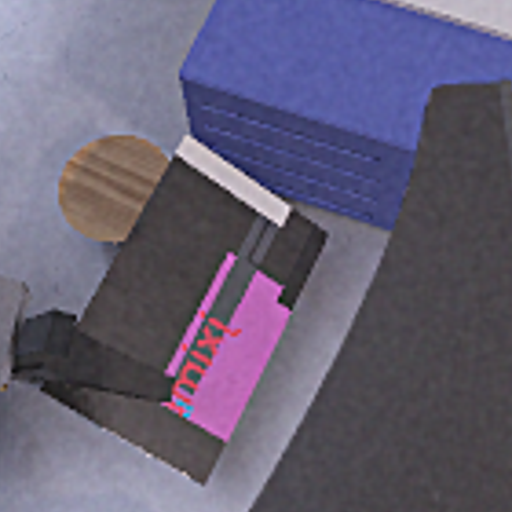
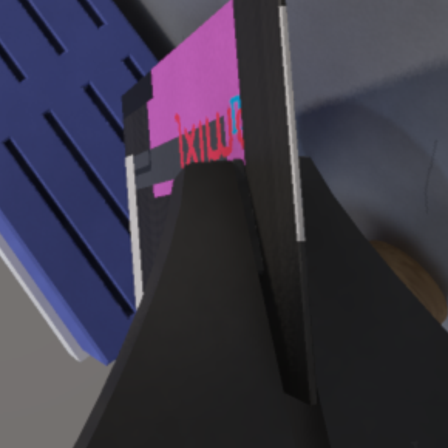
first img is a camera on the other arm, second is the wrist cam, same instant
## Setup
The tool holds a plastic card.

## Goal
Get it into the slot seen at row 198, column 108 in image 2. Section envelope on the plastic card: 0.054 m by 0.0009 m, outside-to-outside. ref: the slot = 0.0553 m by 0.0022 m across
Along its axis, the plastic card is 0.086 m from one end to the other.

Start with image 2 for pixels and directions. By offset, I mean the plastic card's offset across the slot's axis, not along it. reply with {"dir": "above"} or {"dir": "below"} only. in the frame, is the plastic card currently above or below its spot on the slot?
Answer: {"dir": "below"}

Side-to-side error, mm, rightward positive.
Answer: 3 mm

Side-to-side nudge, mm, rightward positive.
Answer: -3 mm

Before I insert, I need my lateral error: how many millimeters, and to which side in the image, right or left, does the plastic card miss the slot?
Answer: 3 mm, right

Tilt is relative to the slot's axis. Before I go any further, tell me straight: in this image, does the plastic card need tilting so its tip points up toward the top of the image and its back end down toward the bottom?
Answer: No

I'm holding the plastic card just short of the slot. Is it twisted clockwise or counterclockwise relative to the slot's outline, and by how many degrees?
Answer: Clockwise, 31 degrees.

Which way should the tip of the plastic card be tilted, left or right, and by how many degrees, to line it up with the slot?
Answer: Right, 2 degrees

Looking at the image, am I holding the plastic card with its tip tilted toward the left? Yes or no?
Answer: Yes
